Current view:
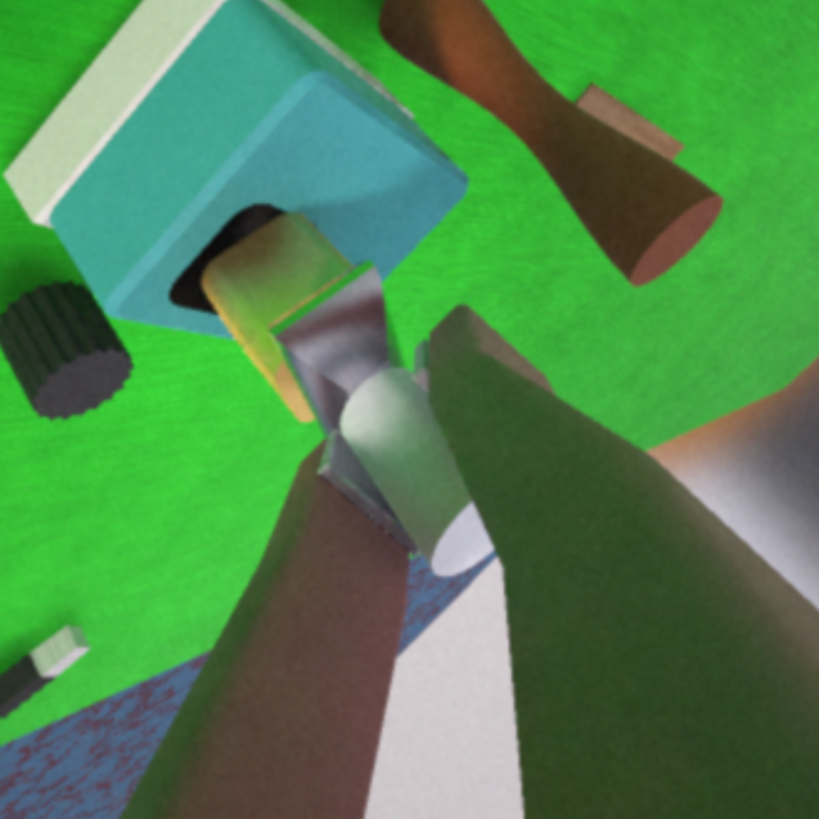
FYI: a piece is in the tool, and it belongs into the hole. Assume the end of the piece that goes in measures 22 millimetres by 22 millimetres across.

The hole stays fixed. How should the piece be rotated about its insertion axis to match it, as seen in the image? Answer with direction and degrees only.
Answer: counterclockwise 27.8 degrees
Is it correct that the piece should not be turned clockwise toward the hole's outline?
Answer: Yes
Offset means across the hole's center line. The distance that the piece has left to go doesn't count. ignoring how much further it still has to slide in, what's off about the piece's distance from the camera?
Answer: it's too far
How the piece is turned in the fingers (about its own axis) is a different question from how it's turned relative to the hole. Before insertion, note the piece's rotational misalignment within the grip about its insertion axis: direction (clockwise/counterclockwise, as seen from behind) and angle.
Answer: Clockwise, 27.6°
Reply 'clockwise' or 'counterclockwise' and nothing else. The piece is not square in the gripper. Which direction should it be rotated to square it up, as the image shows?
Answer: counterclockwise
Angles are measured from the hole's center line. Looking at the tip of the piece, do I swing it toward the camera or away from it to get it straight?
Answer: Toward
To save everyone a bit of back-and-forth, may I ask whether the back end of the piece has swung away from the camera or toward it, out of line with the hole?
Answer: Toward
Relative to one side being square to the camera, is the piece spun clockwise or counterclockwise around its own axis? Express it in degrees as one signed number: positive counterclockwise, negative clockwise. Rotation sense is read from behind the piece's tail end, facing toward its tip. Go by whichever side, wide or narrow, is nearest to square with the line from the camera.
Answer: -9.3
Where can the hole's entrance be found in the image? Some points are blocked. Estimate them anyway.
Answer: (246, 263)
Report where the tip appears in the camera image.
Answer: (263, 271)
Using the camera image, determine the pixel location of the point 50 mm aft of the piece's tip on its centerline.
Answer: (432, 468)
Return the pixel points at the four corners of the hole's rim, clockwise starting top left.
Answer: (250, 195), (328, 229), (243, 321), (155, 301)
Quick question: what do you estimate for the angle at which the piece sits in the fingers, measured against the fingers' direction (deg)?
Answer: 51.0 degrees
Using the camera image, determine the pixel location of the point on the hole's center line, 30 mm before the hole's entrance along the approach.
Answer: (338, 386)
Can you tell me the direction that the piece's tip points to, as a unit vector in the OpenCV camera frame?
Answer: [-0.60, -0.60, 0.53]
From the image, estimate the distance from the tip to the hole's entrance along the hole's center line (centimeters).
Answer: 0.2 cm
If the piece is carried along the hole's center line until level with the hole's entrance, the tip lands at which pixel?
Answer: (258, 265)
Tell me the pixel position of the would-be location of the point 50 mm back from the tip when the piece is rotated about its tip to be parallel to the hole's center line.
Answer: (427, 487)
